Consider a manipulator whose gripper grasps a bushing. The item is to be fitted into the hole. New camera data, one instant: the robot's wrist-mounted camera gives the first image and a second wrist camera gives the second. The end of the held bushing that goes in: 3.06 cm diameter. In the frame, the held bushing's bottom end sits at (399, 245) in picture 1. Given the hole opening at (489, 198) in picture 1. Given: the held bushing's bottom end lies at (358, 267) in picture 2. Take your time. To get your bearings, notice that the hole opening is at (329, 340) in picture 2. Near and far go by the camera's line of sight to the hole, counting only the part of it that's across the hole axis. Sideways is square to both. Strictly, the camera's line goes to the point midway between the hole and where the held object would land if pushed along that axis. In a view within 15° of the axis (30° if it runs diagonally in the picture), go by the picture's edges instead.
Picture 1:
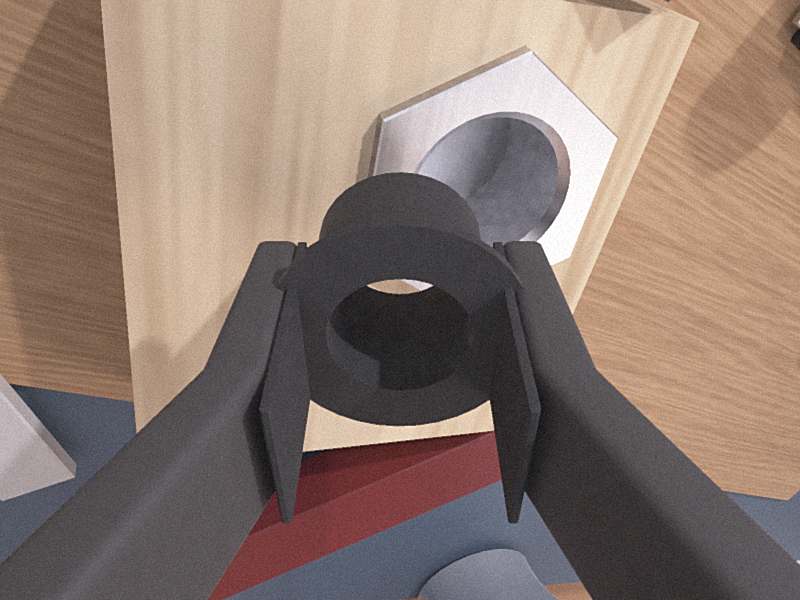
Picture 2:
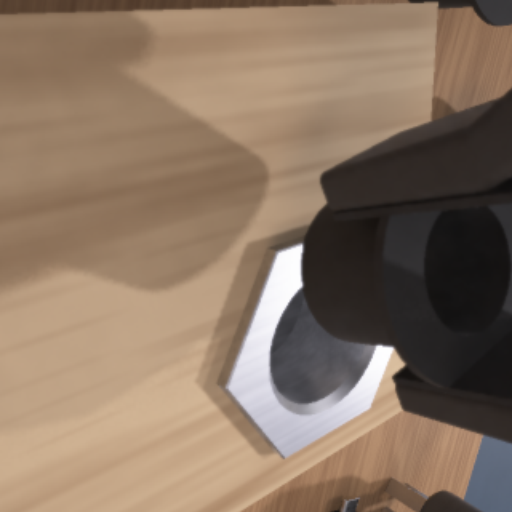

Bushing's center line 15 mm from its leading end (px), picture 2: (416, 267)
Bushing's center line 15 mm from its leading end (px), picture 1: (399, 293)

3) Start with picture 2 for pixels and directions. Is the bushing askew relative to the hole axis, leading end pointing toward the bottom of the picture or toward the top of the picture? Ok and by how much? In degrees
13° down

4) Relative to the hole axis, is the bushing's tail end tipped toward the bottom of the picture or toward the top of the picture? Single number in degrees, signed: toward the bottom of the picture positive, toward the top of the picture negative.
-13

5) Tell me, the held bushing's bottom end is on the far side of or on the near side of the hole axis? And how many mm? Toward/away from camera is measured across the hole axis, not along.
16.1 mm to the near side
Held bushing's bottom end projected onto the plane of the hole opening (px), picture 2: (316, 253)

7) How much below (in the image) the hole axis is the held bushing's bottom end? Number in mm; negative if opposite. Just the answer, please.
-17.2

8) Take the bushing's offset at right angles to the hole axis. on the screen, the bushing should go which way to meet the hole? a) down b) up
a
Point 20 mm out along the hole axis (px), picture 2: (397, 373)
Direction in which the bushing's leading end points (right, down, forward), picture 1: [0.00, -0.62, 0.79]

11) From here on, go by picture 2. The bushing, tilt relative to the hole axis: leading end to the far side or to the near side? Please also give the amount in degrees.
11° to the far side

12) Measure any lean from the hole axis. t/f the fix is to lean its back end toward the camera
false
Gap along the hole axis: 12.3 mm
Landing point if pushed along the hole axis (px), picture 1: (382, 213)
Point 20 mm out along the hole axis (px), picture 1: (530, 248)
